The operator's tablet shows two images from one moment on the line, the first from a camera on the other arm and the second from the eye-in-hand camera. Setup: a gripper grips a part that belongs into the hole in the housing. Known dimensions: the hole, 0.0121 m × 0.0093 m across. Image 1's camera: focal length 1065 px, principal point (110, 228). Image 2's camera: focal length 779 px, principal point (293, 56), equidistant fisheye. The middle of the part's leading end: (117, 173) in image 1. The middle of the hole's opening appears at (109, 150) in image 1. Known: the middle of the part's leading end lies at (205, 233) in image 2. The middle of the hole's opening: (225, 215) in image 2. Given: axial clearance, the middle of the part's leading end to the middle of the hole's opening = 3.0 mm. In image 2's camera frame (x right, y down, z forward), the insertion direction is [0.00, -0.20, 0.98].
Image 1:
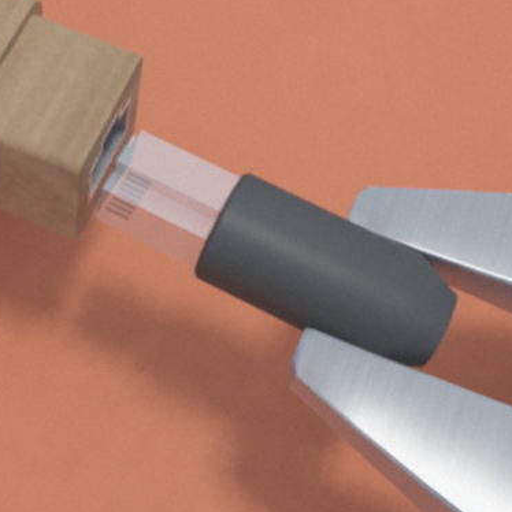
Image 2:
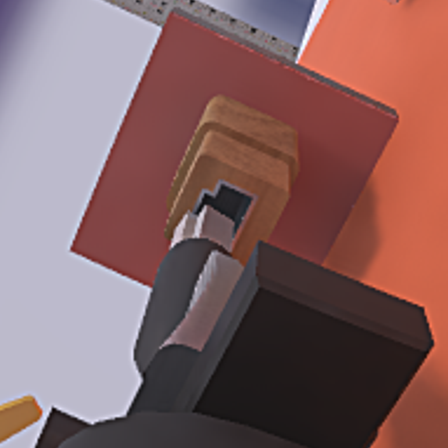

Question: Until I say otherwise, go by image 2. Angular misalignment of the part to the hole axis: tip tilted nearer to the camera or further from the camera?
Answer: nearer
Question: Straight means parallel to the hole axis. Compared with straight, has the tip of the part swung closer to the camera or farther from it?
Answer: closer
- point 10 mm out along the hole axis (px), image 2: (221, 236)
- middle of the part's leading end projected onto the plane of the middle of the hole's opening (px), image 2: (207, 227)
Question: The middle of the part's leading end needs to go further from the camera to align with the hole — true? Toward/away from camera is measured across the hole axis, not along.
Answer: no
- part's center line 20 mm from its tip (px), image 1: (253, 240)
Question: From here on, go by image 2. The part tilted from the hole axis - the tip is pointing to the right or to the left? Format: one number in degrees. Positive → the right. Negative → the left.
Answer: -1
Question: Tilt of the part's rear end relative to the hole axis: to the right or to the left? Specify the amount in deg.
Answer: 1° right
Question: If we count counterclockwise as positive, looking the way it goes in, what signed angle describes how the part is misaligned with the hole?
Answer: -9°
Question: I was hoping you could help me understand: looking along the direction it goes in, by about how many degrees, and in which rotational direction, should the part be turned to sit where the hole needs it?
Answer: 9° counterclockwise
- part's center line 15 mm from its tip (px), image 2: (197, 272)
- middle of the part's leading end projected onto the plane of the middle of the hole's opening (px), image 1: (97, 165)
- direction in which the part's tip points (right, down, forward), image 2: [0.00, -0.27, 0.96]
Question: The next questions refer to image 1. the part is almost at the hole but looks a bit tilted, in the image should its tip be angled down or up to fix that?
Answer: its tip should be angled down.
